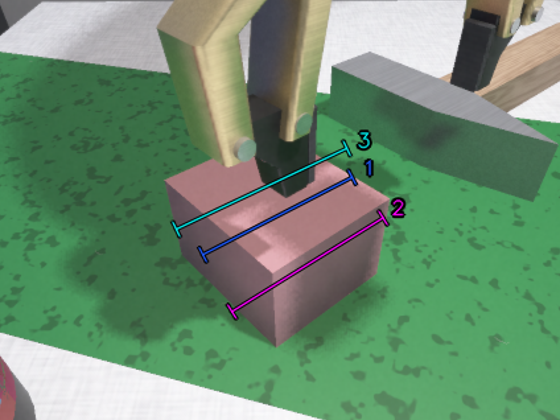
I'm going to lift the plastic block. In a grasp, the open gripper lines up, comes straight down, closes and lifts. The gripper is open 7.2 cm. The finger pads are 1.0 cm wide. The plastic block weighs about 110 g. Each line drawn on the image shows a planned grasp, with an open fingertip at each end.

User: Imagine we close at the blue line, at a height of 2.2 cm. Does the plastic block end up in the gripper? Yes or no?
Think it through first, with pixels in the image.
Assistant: Open fingertips: [202, 254] and [352, 177]
Way in: clear.
The fingers overlap it by 1.6 cm from their tips.
Width at the pads: 5.1 cm
Once gripped, the pads press on it head-on.
Weight: about 110 g
Center of mass: [275, 229], 0.3 cm horizontally from the middle of where it's gripped
The pads can hold that.
Answer: Yes
